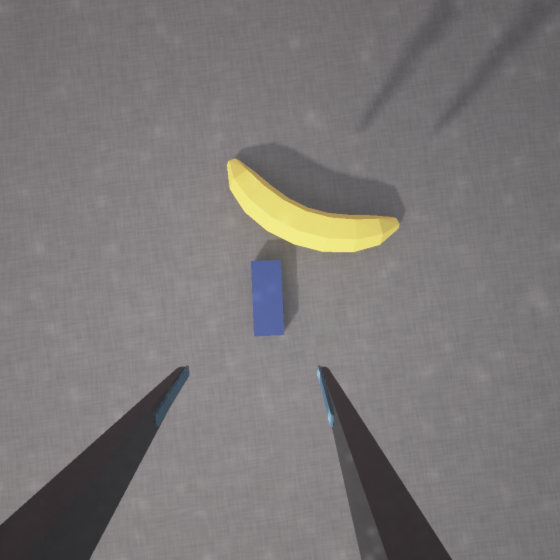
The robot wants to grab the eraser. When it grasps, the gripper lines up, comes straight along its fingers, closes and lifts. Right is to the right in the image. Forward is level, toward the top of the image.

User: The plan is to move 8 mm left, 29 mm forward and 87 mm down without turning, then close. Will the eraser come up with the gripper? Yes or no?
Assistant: Yes
